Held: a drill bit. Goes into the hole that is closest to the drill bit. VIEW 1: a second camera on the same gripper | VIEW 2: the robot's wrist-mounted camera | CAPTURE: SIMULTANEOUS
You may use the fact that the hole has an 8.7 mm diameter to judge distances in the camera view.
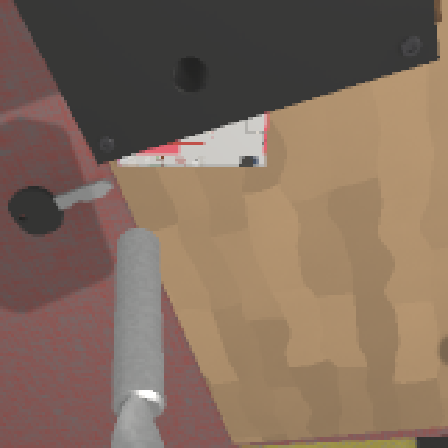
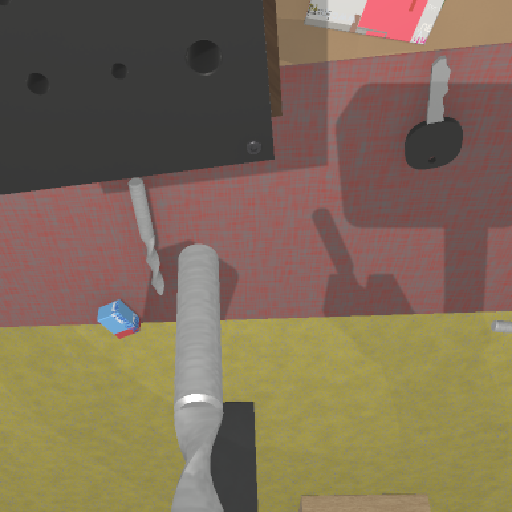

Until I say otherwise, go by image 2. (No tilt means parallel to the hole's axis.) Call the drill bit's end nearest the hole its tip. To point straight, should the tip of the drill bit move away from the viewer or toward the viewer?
toward
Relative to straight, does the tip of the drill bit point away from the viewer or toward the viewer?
away
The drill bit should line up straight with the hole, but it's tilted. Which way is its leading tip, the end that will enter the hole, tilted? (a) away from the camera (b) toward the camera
a
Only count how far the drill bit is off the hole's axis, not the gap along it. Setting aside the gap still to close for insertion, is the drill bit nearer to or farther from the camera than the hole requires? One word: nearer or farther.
farther
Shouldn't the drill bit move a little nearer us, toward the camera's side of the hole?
Yes
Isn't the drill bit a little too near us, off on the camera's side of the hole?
No
